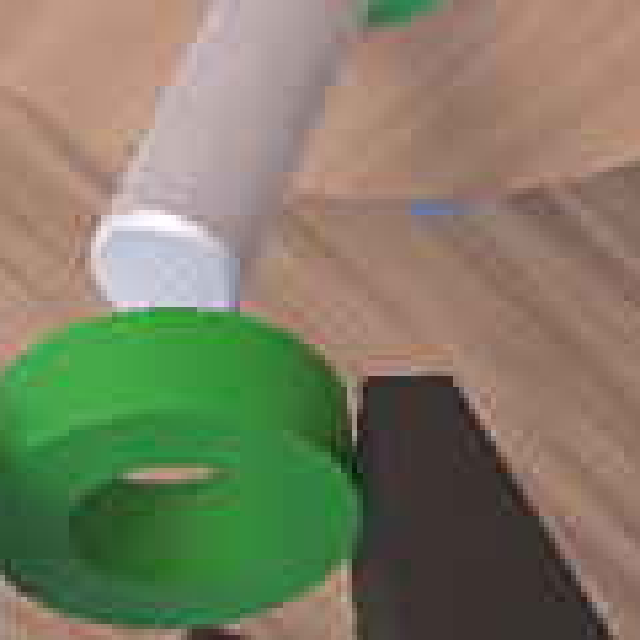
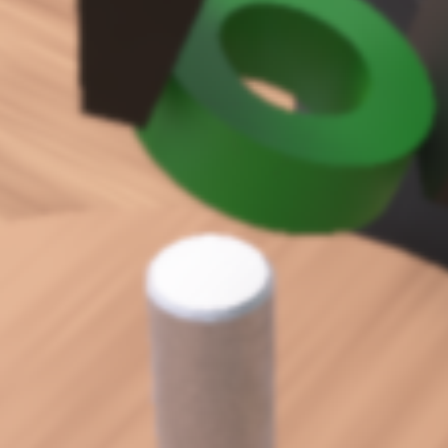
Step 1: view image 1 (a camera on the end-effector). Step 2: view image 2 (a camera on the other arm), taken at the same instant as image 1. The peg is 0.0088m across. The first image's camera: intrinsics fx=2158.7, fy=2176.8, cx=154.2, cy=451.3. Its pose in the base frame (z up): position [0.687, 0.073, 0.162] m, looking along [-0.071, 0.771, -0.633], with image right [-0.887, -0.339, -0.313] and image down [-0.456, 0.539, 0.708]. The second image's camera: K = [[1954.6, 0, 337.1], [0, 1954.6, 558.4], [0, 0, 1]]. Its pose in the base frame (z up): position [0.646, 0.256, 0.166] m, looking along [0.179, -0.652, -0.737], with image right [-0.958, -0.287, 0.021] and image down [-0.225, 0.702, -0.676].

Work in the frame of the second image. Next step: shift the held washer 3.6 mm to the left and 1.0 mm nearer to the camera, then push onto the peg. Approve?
Not yet. Tilt the held washer's tail end 20° to the left and 5° further from the camera, pivoting on its leading end. Then make that move, and slide it straight on.
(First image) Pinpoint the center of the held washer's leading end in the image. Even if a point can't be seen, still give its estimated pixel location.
[165, 422]
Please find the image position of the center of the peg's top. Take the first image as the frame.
[162, 282]
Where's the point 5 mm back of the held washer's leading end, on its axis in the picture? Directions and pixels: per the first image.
[169, 504]
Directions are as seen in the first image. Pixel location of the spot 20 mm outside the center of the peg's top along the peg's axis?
[33, 557]
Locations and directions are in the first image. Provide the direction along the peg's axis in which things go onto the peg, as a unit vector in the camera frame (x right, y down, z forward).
[0.31, -0.71, 0.63]
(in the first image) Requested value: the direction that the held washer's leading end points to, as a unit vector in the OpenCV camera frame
[-0.03, -0.80, 0.59]
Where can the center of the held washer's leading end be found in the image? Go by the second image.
[261, 134]
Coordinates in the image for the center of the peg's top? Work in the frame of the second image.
[210, 272]
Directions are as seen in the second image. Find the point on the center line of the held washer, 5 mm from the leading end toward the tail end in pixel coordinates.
[288, 75]
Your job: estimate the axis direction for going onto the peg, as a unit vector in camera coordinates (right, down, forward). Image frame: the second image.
[-0.02, 0.68, 0.74]
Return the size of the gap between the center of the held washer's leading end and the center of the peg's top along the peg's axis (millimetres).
10.4 mm
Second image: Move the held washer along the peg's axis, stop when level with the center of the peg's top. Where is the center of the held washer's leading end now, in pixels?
[262, 262]
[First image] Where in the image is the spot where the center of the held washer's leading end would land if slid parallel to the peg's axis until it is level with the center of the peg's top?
[226, 284]
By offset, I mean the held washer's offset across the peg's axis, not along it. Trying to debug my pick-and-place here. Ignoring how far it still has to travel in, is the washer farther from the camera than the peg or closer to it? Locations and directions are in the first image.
Closer
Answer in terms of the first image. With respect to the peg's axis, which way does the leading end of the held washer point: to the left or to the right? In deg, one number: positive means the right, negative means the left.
-21
